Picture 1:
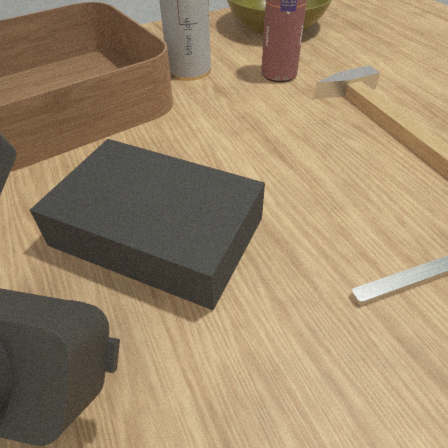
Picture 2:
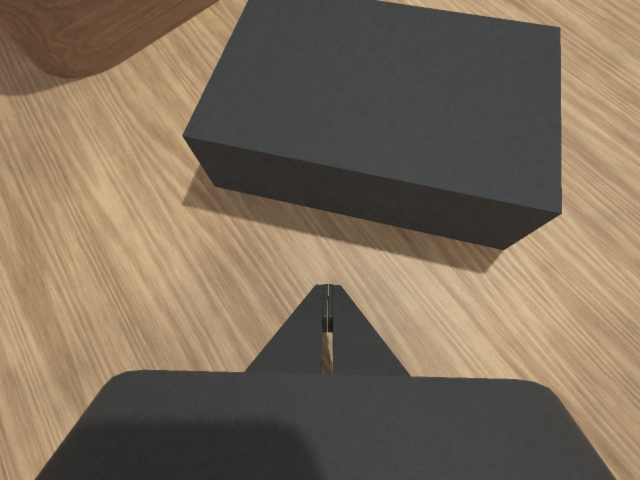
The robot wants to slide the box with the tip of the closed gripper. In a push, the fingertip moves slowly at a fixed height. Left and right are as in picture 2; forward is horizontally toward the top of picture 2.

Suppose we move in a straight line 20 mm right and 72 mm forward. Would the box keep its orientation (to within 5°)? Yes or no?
Yes

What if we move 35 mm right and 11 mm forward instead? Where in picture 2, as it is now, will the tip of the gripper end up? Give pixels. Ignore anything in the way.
[402, 268]

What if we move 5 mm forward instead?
[328, 280]

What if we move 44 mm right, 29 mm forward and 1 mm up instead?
[419, 229]
